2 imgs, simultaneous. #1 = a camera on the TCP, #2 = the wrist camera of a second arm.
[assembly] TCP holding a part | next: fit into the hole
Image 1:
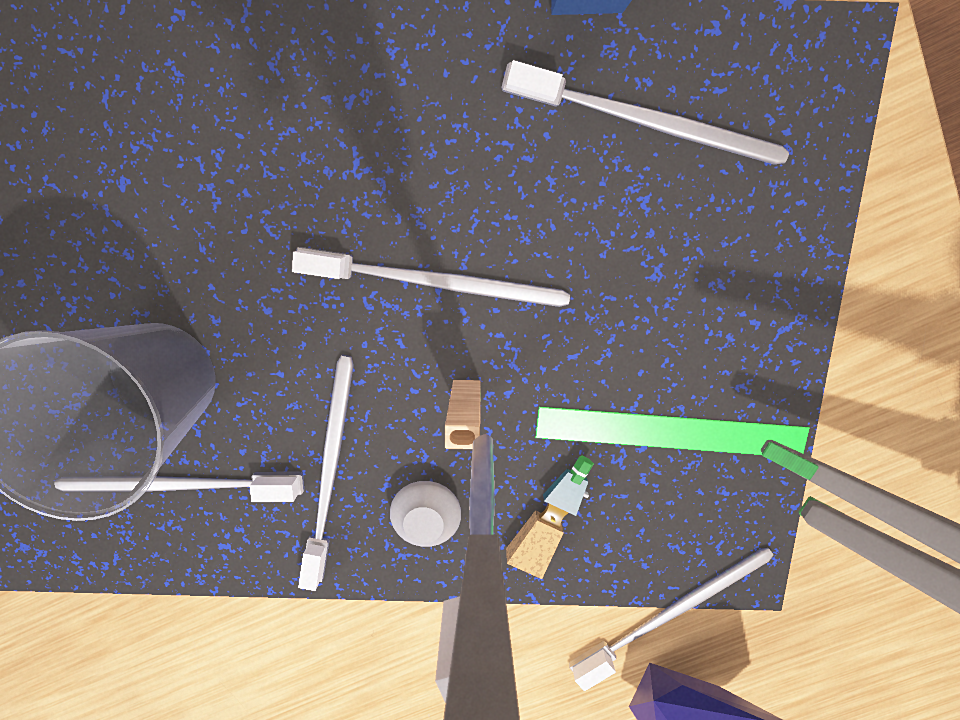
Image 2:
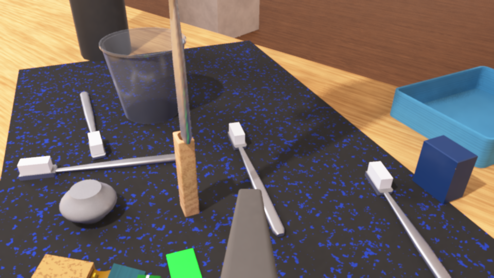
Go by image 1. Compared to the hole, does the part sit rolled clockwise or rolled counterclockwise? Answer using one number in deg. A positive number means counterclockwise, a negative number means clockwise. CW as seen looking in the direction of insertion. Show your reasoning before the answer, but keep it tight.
Across its leading end, its midline runs from (477, 439) to (488, 436)
Matched to the hole, that would run from (476, 437) to (489, 438)
So it's rolled about 20° counterclockwise
Final answer: 20
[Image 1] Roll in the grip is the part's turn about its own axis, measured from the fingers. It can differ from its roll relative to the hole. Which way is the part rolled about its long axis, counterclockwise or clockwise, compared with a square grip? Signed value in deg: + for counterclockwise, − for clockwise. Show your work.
Across its leading end, its midline runs from (477, 439) to (488, 436)
Square in the fingers, that would run from (476, 437) to (489, 437)
So it's rolled about 20° counterclockwise
Final answer: 20
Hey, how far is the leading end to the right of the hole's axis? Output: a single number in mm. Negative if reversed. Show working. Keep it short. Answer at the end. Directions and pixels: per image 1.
Leading end at (482, 437), hole at (462, 437)
Gap along the axis ≈ 0.3 mm
Pushed straight in, it lands at (482, 437)
Its miss has a component of 20.6 px right
Scale that way ≈ 2.53 px/mm
Offset = 20.6 / 2.53 = 8.1 mm
Final answer: 8.1
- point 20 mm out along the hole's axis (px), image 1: (460, 459)
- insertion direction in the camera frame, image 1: [0.01, -0.27, 0.96]
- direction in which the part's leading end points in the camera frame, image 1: [0.01, -0.28, 0.96]
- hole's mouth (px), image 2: (183, 136)
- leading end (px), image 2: (187, 142)
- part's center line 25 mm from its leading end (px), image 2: (183, 105)
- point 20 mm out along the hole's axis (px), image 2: (180, 107)
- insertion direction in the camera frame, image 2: [-0.01, 0.84, 0.54]
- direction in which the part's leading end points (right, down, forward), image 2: [0.00, 0.84, 0.54]
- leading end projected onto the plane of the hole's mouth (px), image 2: (187, 142)
